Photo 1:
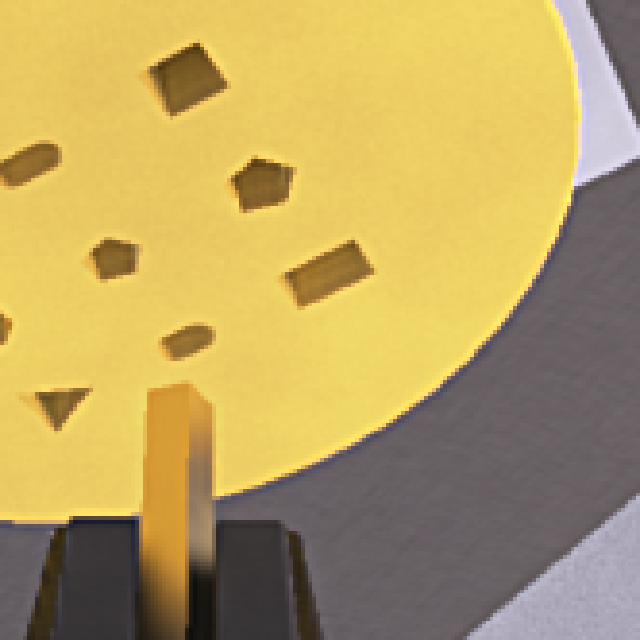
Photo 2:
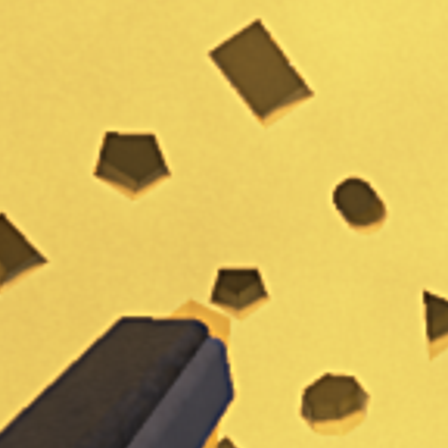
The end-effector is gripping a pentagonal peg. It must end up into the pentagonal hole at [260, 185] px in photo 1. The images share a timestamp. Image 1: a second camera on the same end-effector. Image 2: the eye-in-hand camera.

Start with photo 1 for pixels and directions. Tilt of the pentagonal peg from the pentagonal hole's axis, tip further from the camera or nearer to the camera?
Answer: Further

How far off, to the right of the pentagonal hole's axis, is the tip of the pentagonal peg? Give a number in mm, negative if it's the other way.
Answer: -16.1

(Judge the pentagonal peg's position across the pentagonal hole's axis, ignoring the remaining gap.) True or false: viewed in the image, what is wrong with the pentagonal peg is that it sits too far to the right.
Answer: False

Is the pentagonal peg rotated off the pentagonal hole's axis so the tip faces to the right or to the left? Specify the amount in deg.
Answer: 8° right

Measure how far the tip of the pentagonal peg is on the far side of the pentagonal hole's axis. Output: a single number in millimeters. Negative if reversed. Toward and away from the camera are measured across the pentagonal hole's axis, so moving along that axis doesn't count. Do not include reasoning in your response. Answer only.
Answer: 2.4

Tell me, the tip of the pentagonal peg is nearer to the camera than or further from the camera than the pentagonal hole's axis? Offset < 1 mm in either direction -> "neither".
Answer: Further
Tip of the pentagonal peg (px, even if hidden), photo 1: (176, 402)
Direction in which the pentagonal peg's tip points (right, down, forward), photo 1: [0.05, -0.66, 0.75]
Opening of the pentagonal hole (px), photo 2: (131, 163)
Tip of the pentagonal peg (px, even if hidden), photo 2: (196, 329)
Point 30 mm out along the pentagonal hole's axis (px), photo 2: (120, 208)
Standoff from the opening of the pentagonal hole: 28.8 mm
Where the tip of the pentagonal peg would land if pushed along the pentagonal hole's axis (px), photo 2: (195, 269)
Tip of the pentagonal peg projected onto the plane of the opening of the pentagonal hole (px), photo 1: (141, 228)

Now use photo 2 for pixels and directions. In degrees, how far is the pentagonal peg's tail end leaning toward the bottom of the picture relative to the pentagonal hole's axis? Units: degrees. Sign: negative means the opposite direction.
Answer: 10

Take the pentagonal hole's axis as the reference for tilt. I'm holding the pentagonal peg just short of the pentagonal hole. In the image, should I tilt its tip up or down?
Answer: Down
